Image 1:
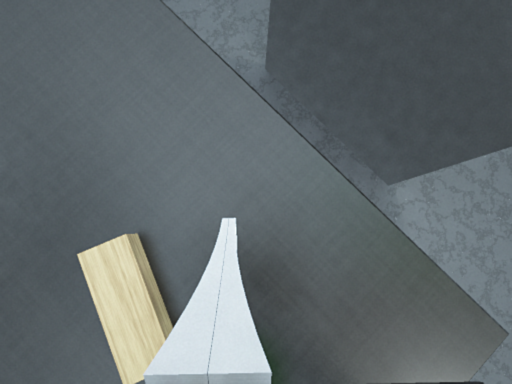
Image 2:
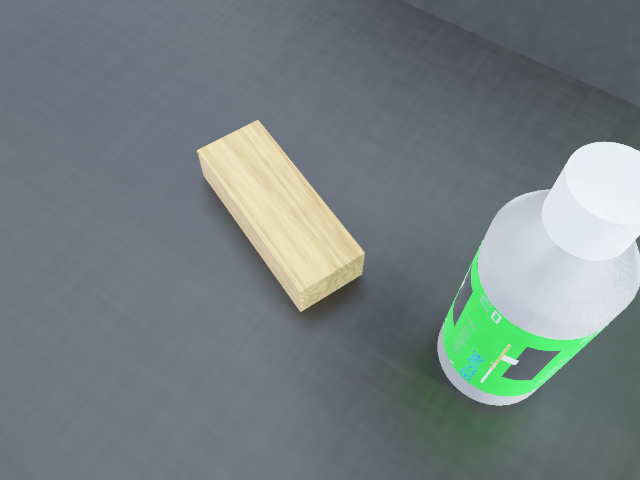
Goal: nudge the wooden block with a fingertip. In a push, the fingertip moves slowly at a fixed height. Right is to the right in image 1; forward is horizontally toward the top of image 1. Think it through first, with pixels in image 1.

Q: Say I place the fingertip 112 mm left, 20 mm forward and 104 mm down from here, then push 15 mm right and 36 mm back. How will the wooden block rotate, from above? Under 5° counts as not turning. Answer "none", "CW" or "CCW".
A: Center of mass: (131, 304)
Path: (97, 204) to (114, 250)
The line of the push goes through the center of mass.
That leaves almost no lever to turn it.
Answer: none
